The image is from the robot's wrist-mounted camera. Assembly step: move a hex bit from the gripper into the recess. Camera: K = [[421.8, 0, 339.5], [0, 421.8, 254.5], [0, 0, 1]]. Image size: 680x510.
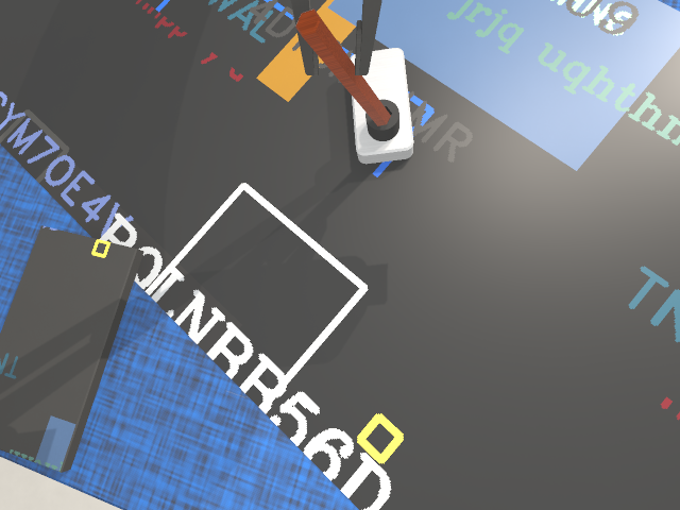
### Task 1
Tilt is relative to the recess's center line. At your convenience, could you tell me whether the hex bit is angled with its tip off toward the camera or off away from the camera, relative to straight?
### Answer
Away

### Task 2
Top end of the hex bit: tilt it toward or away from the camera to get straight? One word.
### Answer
away

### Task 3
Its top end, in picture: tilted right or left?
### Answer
left

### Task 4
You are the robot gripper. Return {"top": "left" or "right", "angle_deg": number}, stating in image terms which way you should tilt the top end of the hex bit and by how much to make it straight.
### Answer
{"top": "right", "angle_deg": 14}

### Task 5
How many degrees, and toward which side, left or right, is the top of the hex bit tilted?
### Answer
14 degrees, left

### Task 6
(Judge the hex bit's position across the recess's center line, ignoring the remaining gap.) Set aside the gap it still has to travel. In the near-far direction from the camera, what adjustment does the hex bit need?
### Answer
Move it farther from the camera.

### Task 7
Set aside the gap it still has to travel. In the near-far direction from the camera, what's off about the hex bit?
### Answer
It's too near the camera.

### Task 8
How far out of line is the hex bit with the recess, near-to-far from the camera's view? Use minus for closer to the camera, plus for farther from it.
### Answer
-3 mm
